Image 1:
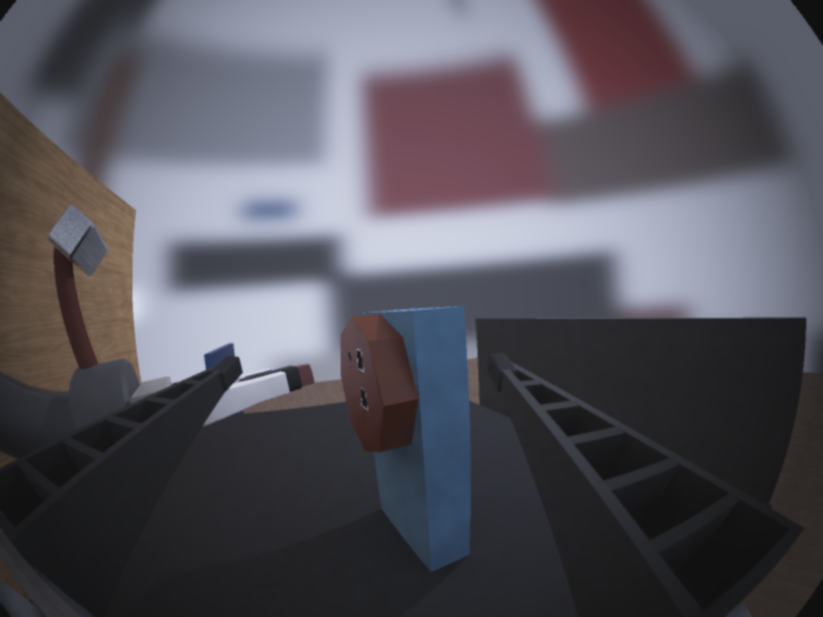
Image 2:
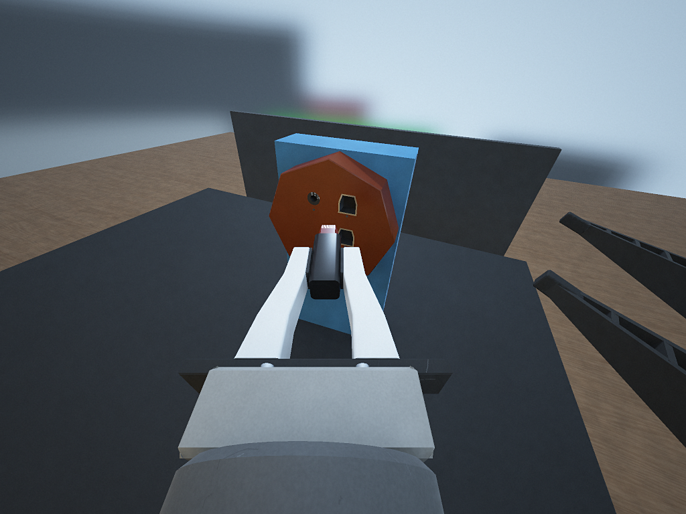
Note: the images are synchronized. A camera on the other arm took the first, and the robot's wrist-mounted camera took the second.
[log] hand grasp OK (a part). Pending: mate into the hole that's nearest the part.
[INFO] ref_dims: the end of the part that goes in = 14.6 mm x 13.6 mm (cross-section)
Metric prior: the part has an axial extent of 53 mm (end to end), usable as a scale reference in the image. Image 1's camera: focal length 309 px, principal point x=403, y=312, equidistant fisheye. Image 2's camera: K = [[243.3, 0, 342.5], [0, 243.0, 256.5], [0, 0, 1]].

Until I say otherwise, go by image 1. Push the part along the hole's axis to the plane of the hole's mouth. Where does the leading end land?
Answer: x=360, y=366

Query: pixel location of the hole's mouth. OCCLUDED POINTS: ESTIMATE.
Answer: x=359, y=359

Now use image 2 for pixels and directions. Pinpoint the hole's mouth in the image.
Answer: x=347, y=204

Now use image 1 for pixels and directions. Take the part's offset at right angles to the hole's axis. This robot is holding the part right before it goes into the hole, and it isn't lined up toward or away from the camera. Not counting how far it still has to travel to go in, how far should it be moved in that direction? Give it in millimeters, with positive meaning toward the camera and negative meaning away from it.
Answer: +2.0 mm

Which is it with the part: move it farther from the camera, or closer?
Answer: Move it closer to the camera, 2.0 mm.

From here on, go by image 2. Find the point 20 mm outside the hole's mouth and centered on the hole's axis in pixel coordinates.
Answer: x=340, y=214

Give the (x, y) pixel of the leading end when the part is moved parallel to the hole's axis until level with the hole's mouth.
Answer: x=346, y=210

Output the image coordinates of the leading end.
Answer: x=328, y=233

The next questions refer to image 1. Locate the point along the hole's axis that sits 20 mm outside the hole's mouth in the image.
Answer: x=335, y=363

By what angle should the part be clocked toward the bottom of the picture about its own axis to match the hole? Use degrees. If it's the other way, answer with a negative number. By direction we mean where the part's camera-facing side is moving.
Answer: 2

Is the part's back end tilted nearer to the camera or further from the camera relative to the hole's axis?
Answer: nearer

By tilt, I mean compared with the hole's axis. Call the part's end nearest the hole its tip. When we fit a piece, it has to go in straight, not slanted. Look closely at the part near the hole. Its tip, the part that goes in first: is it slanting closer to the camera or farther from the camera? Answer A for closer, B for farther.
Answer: B

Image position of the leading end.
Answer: x=309, y=372

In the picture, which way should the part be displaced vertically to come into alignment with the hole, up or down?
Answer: Up

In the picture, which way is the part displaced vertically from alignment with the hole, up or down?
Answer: Down

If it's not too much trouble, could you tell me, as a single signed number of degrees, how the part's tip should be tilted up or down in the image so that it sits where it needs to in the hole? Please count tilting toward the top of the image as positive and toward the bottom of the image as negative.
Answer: -8°

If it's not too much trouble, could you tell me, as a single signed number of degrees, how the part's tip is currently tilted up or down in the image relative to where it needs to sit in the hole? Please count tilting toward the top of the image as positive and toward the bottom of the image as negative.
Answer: +8°

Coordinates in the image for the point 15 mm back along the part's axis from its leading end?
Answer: x=291, y=377

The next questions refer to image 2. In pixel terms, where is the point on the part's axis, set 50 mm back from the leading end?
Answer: x=324, y=286
